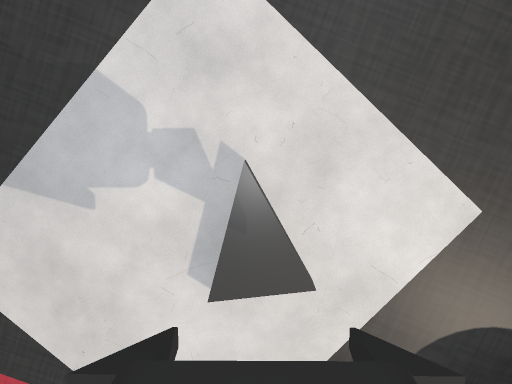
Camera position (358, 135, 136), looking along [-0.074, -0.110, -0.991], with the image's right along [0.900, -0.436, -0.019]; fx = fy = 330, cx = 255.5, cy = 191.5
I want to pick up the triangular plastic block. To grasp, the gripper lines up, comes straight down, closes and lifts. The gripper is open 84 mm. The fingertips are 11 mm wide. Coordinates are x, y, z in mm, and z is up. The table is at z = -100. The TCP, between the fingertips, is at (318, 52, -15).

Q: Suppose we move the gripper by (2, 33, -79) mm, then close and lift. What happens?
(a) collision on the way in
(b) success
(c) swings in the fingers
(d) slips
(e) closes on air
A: b
